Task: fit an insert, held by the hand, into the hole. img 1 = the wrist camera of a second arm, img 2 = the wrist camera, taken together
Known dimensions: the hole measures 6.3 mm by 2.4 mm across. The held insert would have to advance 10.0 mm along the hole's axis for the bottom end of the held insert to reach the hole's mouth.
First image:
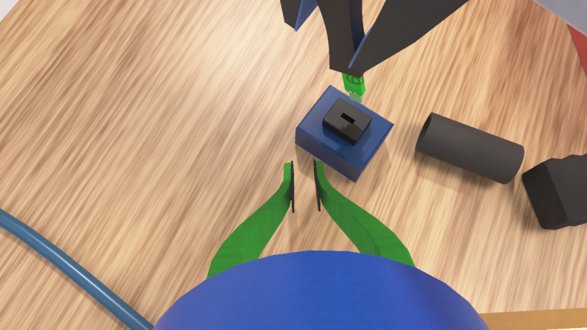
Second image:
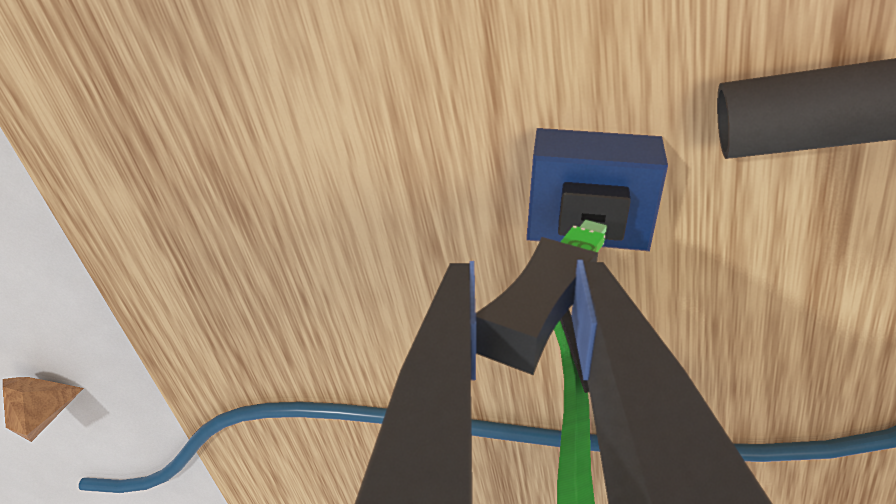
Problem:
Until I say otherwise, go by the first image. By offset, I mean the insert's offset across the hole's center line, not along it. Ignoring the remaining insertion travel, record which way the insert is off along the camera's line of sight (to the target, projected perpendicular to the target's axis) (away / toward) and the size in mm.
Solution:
Away, 4 mm
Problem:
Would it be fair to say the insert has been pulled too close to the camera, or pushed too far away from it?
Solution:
pushed
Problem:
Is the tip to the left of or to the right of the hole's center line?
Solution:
right
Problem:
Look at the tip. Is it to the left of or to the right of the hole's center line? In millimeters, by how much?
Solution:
1 mm right
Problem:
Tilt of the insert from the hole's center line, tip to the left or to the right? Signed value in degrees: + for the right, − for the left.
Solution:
+19
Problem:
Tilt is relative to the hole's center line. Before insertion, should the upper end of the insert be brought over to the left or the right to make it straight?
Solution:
right
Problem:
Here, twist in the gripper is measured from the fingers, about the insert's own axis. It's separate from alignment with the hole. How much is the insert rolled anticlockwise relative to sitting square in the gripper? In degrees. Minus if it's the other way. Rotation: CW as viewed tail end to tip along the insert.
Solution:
-1
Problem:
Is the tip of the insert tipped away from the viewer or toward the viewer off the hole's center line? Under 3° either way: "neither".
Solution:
toward
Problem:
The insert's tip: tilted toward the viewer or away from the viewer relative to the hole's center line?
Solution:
toward
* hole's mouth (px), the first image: [347, 118]
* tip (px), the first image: [356, 100]
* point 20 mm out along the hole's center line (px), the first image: [355, 95]
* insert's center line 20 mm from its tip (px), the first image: [350, 63]
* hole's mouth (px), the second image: [593, 217]
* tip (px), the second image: [595, 225]
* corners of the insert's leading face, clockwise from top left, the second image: [585, 219], [607, 225], [606, 230], [584, 225]
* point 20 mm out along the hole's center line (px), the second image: [594, 262]
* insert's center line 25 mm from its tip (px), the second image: [557, 274]
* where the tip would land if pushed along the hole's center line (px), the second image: [595, 204]
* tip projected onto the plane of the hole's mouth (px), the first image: [353, 111]
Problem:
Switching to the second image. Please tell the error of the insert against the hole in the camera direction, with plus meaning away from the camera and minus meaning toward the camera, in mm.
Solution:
-4 mm
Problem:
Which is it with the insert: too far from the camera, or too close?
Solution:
Too close to the camera, 4 mm.
